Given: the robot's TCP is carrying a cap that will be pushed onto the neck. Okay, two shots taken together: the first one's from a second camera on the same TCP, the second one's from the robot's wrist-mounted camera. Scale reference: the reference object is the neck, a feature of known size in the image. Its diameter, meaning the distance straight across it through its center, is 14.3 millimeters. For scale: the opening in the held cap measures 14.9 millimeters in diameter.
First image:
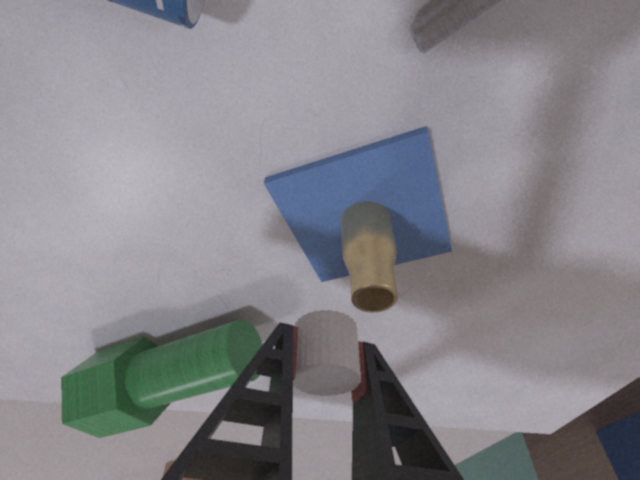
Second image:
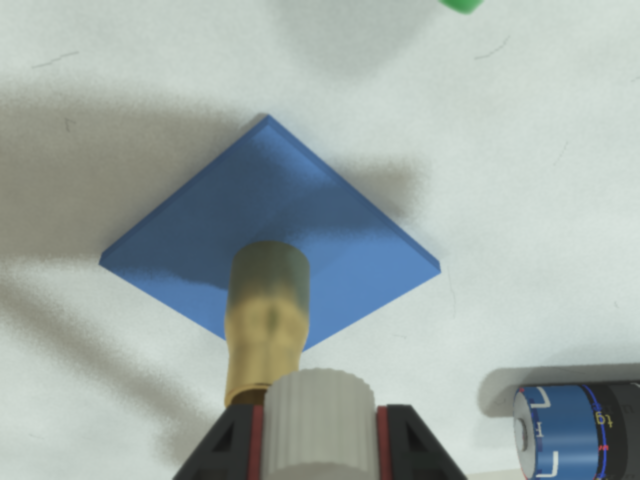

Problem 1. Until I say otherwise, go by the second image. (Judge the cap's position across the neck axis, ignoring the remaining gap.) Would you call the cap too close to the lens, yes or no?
Yes

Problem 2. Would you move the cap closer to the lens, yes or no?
No

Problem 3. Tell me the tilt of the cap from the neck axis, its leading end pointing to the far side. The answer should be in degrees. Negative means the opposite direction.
0
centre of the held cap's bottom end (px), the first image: (325, 328)
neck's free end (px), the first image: (374, 299)
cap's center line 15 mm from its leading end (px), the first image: (325, 375)
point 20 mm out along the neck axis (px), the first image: (381, 360)
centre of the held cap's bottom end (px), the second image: (319, 399)
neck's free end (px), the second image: (260, 405)
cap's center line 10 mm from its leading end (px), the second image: (319, 452)
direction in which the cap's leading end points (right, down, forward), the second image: [0.00, -0.69, 0.72]
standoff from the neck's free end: 6 mm
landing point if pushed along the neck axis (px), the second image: (319, 370)
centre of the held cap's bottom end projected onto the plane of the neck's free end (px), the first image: (325, 311)

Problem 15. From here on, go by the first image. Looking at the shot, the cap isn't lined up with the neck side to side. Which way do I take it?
Right

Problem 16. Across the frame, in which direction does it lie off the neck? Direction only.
left
